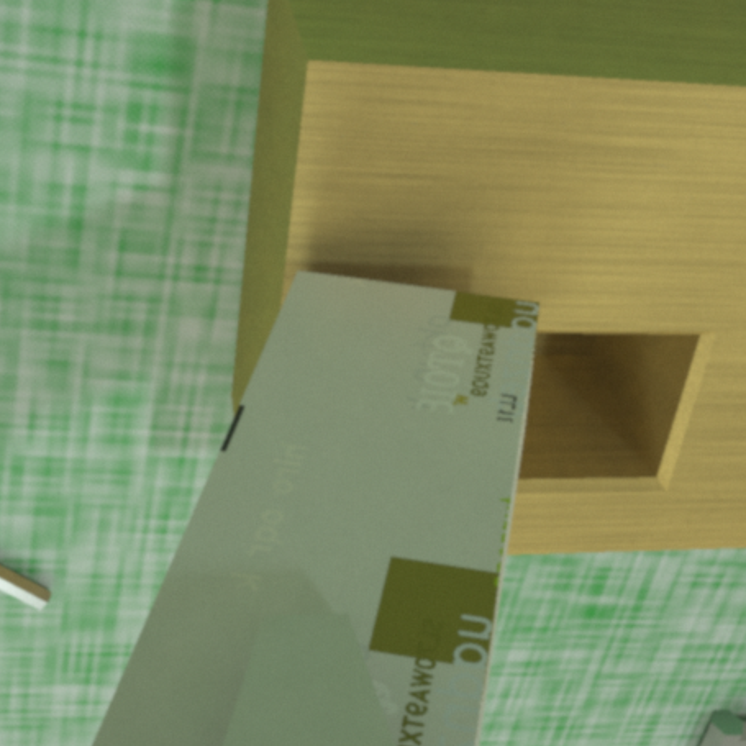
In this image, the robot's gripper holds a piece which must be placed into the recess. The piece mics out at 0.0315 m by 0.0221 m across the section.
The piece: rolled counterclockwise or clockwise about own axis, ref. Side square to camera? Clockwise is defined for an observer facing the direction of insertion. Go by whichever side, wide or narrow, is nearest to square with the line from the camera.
counterclockwise

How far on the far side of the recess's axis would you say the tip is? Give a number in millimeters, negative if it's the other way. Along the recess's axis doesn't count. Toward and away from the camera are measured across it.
-28.3

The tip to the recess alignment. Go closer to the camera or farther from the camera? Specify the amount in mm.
farther, 28.3 mm

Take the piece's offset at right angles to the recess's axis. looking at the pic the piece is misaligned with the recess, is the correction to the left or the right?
to the right

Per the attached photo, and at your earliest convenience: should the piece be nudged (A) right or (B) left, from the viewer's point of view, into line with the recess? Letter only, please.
A

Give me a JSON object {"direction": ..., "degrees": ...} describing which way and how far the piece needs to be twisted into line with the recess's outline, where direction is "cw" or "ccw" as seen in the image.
{"direction": "cw", "degrees": 6}

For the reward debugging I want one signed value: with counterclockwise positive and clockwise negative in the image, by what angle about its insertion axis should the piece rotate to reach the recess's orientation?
-6°
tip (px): [413, 354]
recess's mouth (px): [568, 414]
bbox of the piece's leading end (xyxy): [297, 270, 539, 434]
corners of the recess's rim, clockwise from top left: [464, 337], [704, 340], [660, 483], [435, 487]
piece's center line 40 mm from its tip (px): [353, 576]
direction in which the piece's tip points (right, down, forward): [0.17, -0.54, 0.82]
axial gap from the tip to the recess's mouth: 8.9 mm
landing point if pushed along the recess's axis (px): [401, 317]
